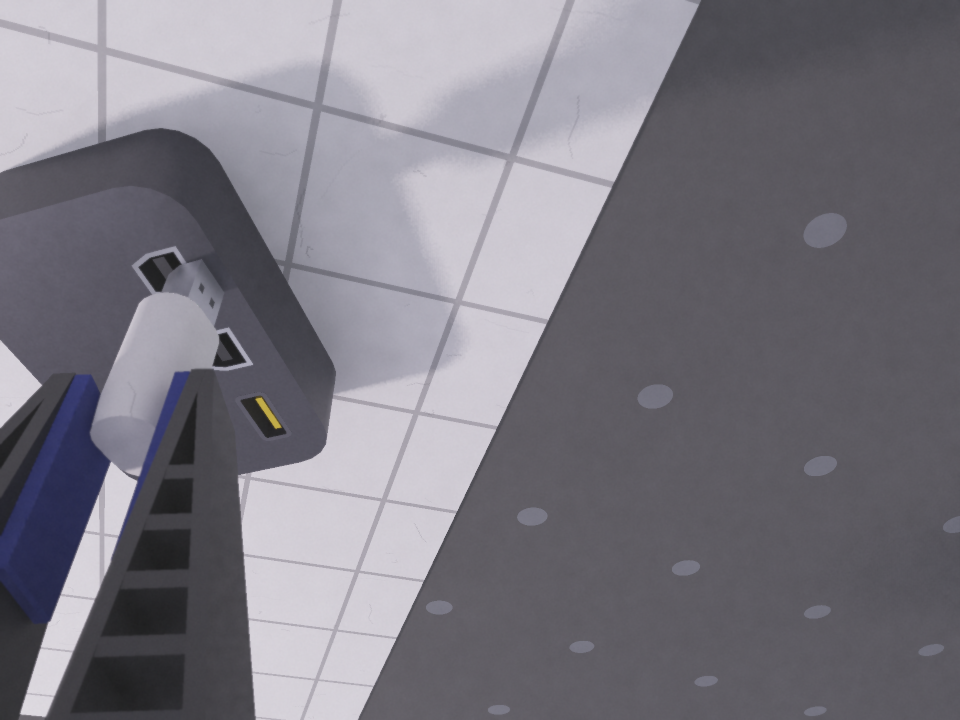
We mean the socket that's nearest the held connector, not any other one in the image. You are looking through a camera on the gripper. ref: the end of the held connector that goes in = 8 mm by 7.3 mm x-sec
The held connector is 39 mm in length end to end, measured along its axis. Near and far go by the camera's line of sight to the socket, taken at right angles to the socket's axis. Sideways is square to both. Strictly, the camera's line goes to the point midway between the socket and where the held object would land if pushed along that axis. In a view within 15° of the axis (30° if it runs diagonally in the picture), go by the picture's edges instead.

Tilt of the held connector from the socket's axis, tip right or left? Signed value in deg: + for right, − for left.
0

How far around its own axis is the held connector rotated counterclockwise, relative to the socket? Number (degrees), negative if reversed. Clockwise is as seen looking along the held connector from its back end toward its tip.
1

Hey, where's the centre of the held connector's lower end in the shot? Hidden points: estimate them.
[195, 280]

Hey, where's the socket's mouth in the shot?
[166, 274]

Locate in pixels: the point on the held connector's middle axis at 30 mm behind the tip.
[152, 401]

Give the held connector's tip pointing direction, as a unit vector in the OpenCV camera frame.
[-0.02, -0.69, 0.72]

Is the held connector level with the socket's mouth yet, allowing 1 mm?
Yes

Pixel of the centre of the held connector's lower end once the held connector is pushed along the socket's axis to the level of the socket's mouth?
[195, 279]

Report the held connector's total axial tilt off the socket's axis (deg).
0°
